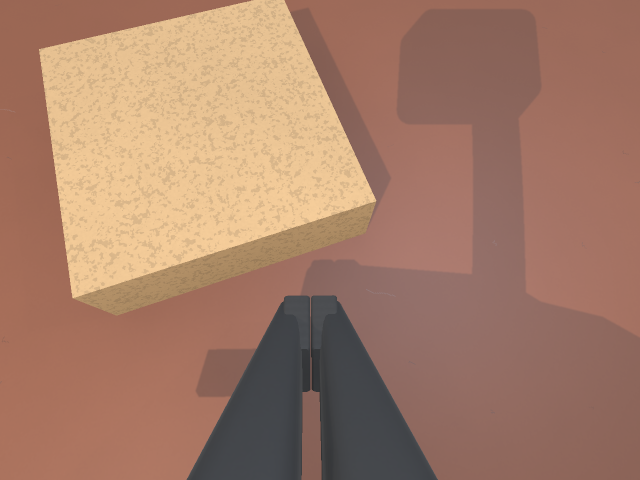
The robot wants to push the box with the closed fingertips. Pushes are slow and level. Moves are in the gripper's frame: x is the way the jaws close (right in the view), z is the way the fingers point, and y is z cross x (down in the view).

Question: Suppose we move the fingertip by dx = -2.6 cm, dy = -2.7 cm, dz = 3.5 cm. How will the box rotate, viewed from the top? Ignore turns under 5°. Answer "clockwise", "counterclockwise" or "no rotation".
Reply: no rotation
